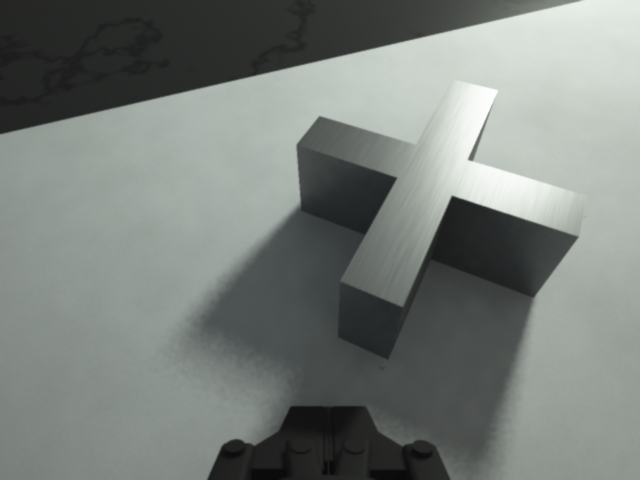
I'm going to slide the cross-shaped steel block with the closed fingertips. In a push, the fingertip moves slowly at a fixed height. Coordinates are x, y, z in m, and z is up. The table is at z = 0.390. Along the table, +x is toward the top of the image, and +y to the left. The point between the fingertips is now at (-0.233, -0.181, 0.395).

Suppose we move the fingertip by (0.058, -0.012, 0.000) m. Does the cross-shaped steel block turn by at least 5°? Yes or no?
Yes
